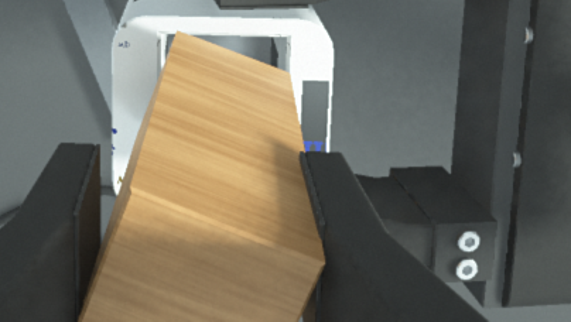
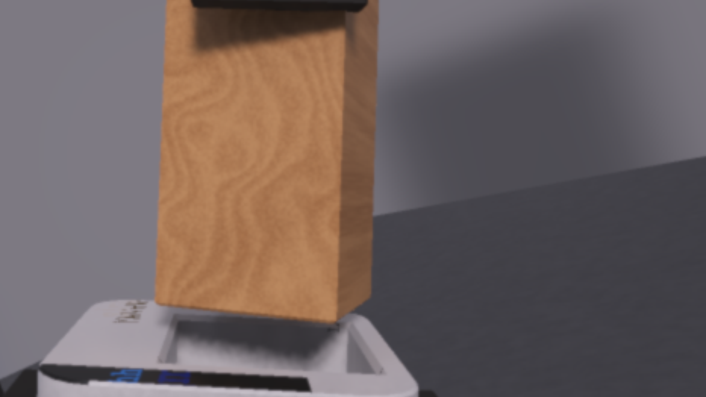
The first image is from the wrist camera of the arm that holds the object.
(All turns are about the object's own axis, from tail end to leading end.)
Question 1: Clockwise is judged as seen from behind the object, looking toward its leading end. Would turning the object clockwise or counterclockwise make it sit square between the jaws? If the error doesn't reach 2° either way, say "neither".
counterclockwise
